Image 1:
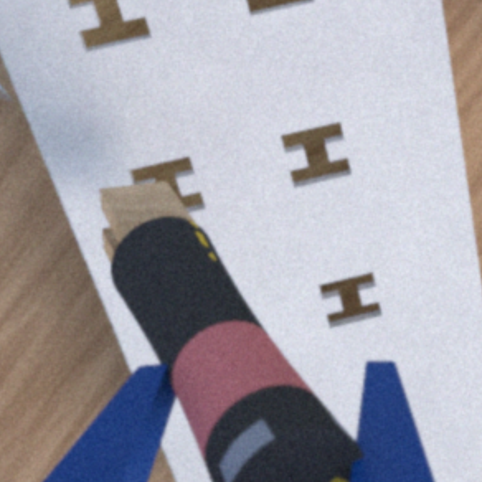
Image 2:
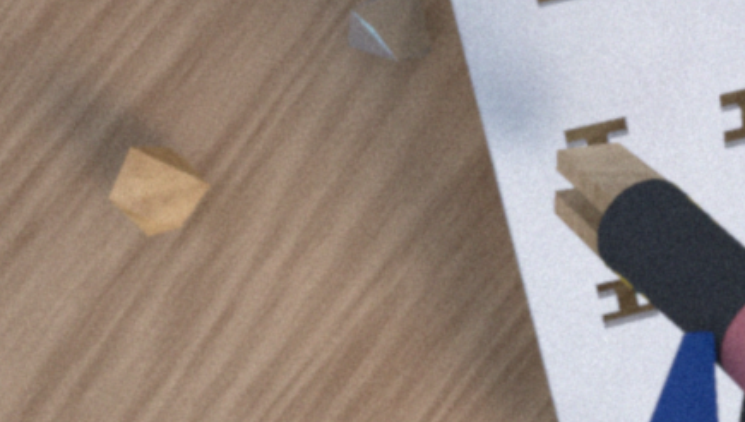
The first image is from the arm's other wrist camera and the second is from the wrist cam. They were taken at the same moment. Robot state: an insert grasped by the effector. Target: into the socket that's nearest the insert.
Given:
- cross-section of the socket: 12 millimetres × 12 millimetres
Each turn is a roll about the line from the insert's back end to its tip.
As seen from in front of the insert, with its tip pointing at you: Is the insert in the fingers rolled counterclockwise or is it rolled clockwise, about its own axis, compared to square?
Counterclockwise

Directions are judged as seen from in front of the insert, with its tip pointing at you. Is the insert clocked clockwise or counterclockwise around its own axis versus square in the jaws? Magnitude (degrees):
9° counterclockwise

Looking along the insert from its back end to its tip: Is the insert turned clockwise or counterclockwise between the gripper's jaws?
Clockwise

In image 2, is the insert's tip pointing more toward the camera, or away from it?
Away

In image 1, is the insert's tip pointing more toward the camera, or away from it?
Away

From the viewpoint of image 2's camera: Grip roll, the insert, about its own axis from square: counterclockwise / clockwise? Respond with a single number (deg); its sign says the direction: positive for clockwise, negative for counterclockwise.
9
